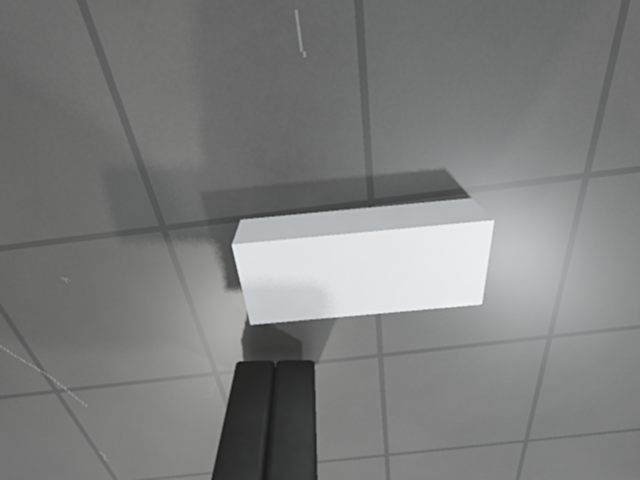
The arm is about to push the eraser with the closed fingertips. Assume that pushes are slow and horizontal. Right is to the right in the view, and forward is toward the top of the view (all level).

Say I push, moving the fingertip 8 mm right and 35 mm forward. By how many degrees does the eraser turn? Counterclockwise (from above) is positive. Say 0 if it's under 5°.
-18
